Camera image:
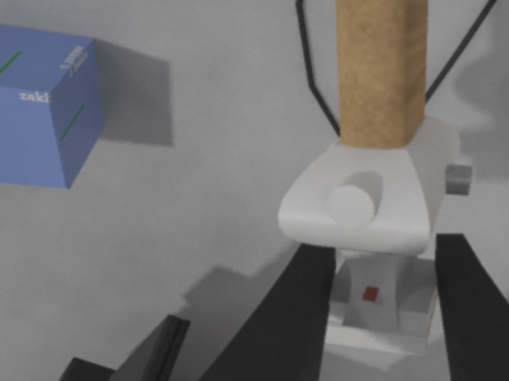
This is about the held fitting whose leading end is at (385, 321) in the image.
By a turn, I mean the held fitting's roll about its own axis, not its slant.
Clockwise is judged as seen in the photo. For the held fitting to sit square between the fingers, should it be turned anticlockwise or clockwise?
Anticlockwise
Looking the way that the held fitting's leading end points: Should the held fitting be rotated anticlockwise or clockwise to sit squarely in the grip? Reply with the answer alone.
Anticlockwise
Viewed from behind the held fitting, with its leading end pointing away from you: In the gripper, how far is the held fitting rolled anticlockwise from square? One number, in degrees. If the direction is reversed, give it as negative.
-12
